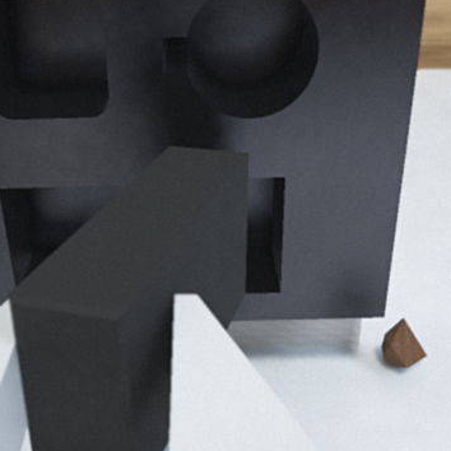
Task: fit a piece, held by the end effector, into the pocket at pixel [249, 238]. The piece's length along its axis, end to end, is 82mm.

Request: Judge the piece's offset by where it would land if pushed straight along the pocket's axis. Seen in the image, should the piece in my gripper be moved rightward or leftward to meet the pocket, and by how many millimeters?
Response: Rightward, 10 mm

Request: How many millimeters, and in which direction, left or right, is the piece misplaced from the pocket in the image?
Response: 10 mm, left

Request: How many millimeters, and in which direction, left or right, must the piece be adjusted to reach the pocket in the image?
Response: 10 mm, right

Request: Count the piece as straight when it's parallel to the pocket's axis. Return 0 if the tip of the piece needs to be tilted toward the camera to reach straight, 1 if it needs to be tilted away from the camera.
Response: 0

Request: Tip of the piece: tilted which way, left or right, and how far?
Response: 17° to the right

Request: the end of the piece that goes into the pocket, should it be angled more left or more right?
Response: left

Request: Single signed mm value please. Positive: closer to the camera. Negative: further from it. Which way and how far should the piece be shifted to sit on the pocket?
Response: -22
